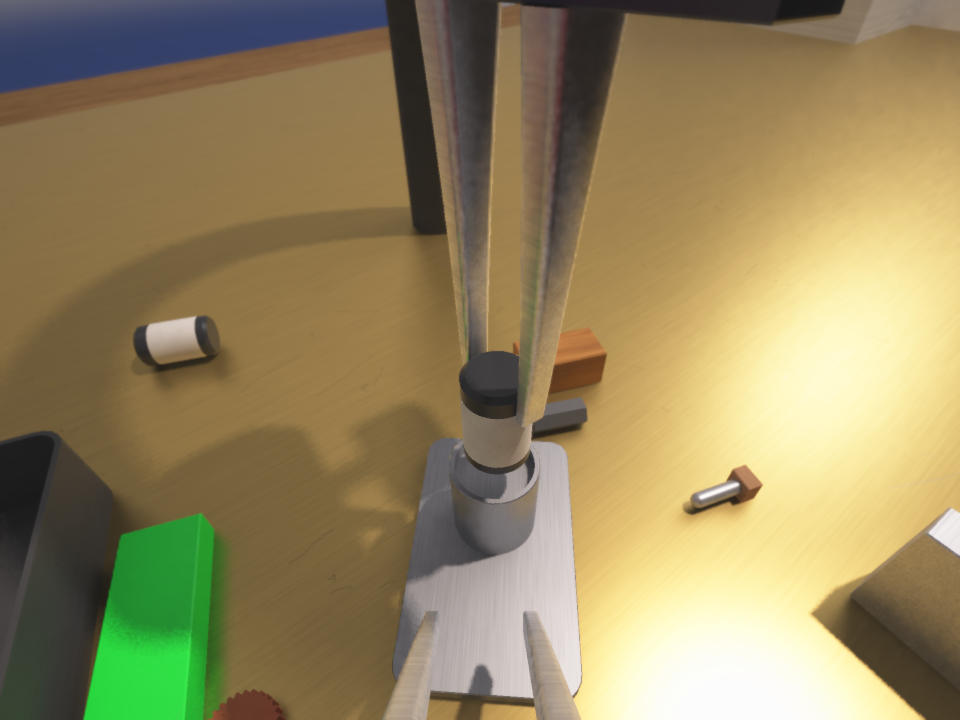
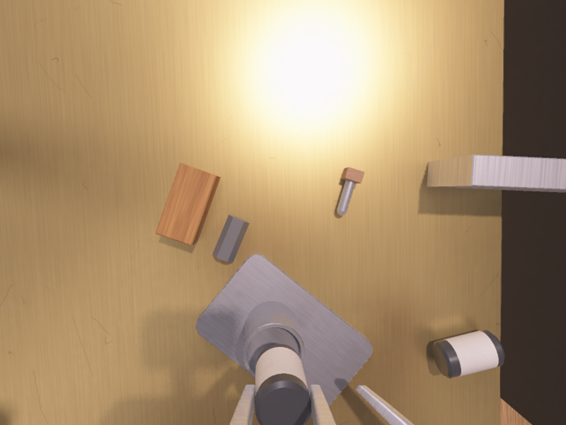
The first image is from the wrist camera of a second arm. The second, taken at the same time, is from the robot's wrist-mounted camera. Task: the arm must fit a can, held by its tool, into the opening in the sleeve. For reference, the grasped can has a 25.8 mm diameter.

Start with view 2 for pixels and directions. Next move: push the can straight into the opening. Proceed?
Yes. It's lined up and straight, so push it straight in.
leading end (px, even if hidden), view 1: (496, 449)
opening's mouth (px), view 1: (494, 463)
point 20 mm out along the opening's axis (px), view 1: (494, 432)
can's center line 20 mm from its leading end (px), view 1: (497, 416)
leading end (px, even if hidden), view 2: (278, 364)
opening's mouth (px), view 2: (274, 354)
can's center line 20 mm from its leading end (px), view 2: (280, 383)
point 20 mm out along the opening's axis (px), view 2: (275, 371)
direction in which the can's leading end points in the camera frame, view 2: [-0.07, -0.06, 1.00]
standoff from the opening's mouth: 12.0 mm
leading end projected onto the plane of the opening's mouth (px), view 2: (277, 354)
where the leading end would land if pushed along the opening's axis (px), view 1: (496, 466)
